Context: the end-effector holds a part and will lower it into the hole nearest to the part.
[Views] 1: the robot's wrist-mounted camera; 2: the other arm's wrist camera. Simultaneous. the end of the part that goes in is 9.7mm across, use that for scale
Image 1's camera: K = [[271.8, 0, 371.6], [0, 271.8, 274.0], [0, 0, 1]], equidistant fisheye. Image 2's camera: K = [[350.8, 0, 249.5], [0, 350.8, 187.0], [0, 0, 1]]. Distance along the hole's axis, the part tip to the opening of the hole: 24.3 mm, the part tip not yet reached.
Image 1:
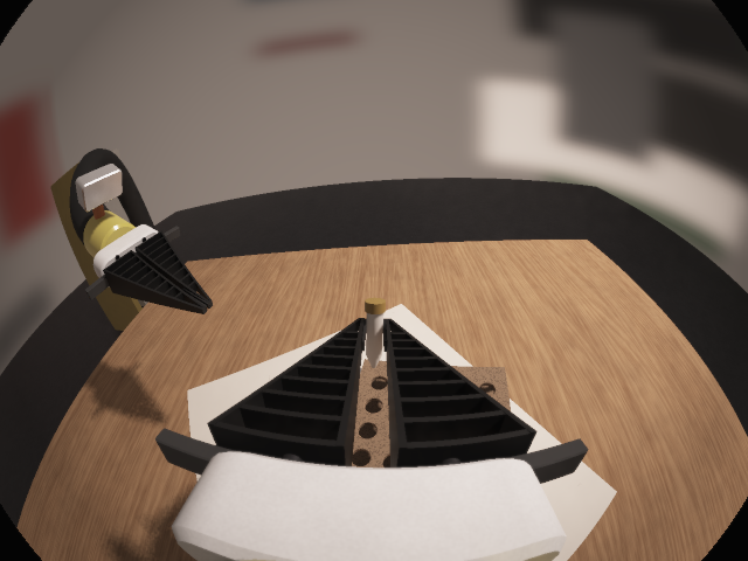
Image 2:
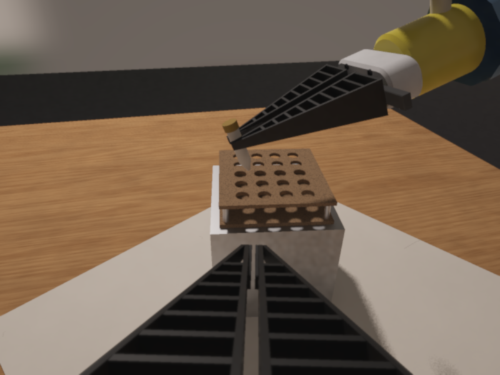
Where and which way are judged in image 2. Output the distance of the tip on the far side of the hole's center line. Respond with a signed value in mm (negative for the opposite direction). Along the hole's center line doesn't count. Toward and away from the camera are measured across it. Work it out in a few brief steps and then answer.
Image 2: tip at (248, 170), hole at (242, 195)
Image 1: tip at (373, 367), hole at (378, 382)
Let g be the gap along the axis, d the offset away from image 2's camera, and s the offset to the right in image 2
s ≈ 5.1 mm
In image 2 it looks 20.3 mm out along the axis: 0.84 g + 0.54 d - 0.01 s = 20.3
In image 1 it looks -2.0 mm across the axis (right is positive): 0.94 d - 0.33 s = -2.0
Solving: g = 24.4 mm, d = -0.3 mm
Answer: -0.3
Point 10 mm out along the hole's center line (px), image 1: (377, 374)
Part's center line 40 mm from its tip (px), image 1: (375, 305)
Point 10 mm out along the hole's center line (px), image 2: (242, 185)
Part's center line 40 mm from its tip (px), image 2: (230, 125)
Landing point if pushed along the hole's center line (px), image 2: (248, 195)
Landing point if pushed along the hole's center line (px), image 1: (376, 388)
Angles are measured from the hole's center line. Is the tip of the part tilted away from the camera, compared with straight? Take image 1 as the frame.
No
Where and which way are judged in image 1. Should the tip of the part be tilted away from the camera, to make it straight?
Yes
